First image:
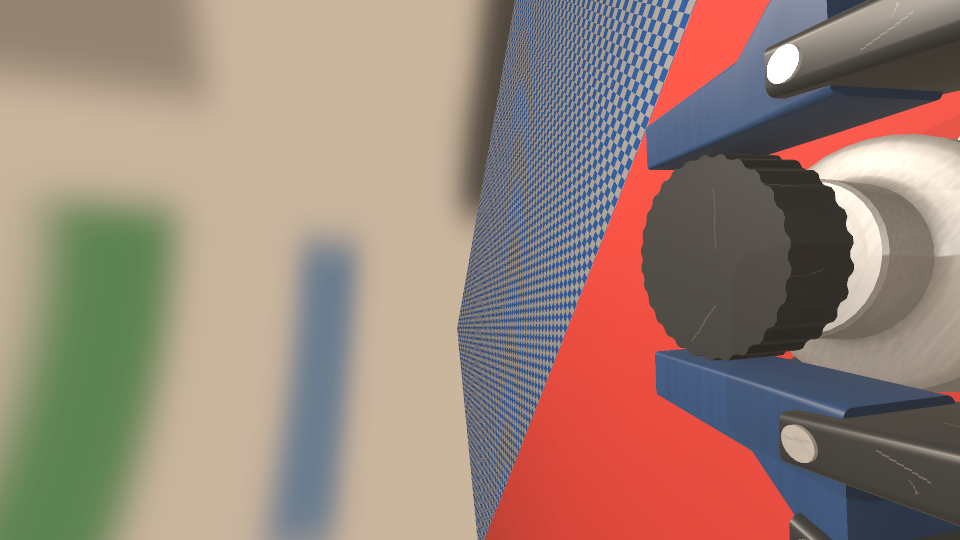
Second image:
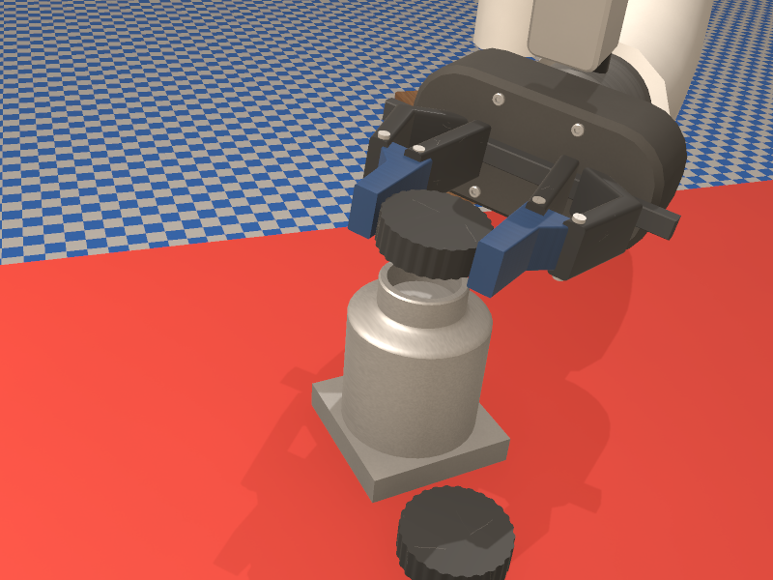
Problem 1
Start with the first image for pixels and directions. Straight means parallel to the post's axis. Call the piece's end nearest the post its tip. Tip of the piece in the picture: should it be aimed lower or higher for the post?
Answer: lower
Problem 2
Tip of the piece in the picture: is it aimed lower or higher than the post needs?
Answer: higher
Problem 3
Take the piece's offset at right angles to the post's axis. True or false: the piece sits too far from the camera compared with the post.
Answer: False
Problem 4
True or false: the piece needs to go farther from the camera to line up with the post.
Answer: True
